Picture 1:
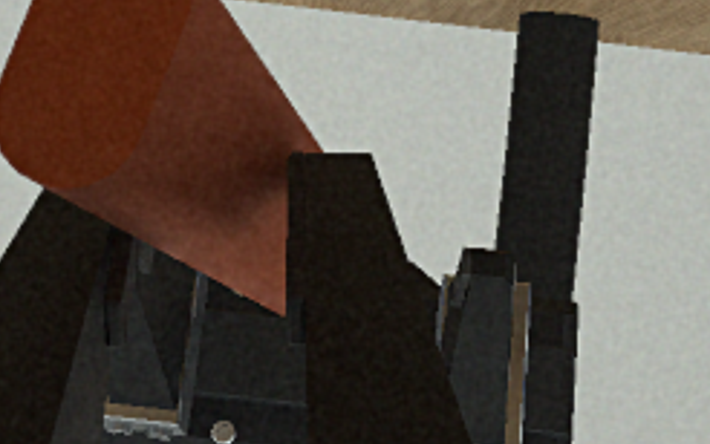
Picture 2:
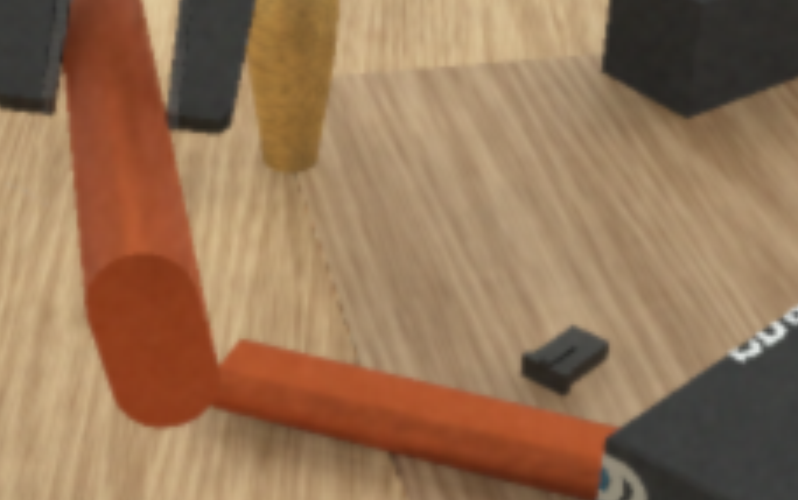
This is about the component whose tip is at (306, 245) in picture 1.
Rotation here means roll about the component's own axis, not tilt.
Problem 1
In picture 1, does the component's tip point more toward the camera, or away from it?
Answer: Away

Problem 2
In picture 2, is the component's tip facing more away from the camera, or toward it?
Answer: Toward

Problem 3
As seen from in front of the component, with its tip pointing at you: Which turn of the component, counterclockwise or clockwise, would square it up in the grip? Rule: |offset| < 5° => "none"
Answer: Clockwise
